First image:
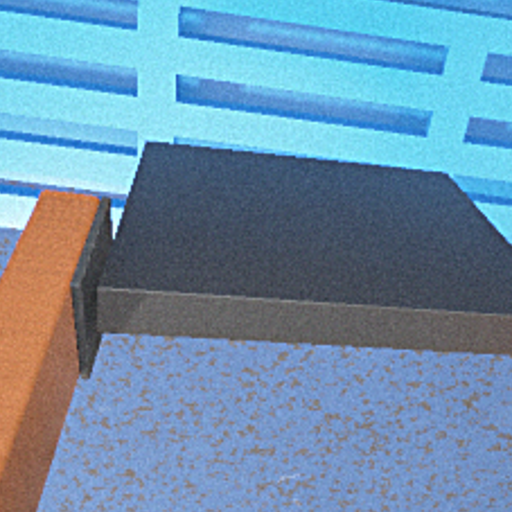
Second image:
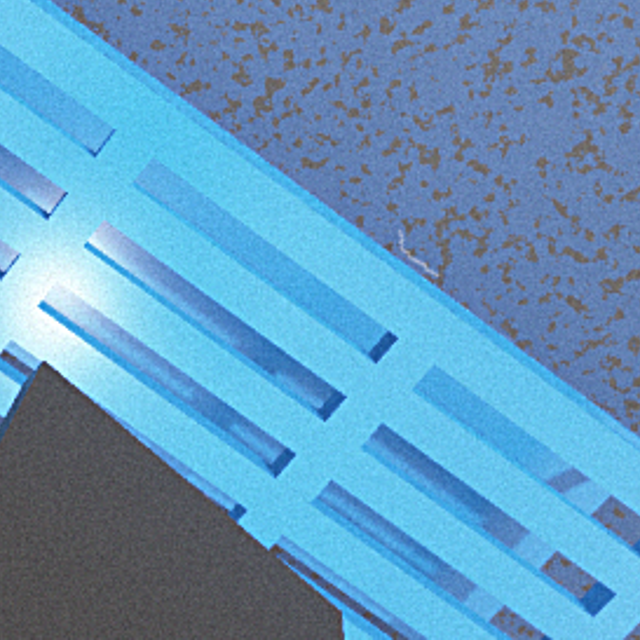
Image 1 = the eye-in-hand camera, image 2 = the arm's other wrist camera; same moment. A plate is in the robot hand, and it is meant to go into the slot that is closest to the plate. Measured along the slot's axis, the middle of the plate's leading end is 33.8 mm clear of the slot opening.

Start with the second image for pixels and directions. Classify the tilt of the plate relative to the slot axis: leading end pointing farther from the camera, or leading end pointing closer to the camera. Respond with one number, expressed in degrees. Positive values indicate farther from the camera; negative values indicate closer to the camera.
-3
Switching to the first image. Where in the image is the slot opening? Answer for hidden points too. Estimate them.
(304, 106)
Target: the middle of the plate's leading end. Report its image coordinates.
(300, 170)
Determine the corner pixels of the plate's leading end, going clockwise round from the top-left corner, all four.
(146, 139), (446, 171), (440, 199), (144, 169)
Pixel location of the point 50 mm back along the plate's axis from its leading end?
(336, 285)
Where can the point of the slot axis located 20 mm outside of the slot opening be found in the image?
(302, 142)
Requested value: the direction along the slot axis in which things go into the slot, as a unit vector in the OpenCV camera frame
[0.00, -0.53, 0.85]
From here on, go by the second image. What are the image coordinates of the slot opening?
(167, 380)
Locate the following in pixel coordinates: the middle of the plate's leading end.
(178, 492)
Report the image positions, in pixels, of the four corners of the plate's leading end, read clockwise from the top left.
(44, 358), (342, 610), (315, 630), (24, 381)
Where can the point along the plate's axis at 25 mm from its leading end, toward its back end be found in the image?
(155, 630)
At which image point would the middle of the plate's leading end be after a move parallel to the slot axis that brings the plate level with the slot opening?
(166, 382)
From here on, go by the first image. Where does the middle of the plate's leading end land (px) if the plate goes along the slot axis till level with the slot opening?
(305, 105)
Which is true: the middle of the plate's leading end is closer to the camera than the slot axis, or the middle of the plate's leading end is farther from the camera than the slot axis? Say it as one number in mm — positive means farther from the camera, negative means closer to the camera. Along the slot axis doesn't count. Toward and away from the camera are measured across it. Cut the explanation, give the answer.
0
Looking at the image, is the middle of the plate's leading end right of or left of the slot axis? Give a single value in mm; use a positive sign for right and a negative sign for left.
0
